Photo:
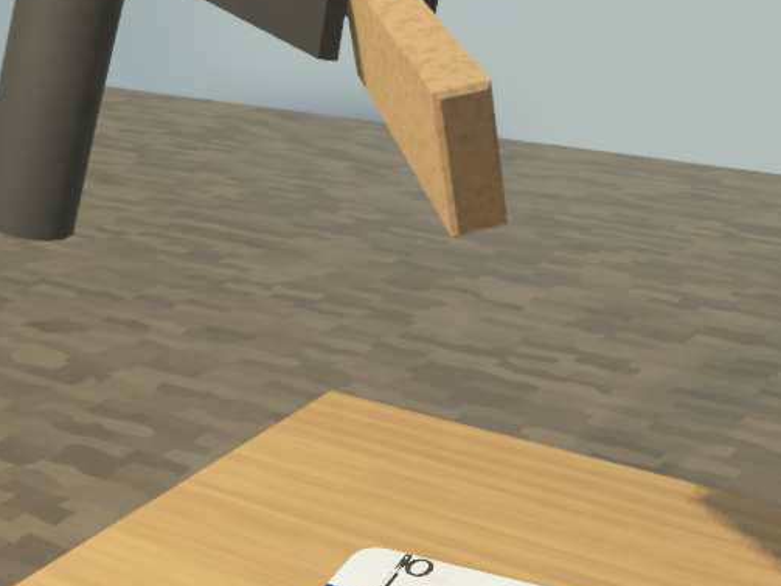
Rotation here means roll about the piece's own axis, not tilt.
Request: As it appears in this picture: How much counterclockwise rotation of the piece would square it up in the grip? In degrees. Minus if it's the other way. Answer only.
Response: -19
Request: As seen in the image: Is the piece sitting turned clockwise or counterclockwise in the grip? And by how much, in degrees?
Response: counterclockwise, 19°
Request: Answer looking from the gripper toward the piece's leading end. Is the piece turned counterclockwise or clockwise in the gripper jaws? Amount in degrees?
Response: clockwise, 19°
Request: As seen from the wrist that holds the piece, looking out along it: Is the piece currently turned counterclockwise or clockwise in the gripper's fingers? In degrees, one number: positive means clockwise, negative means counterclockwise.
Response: 19
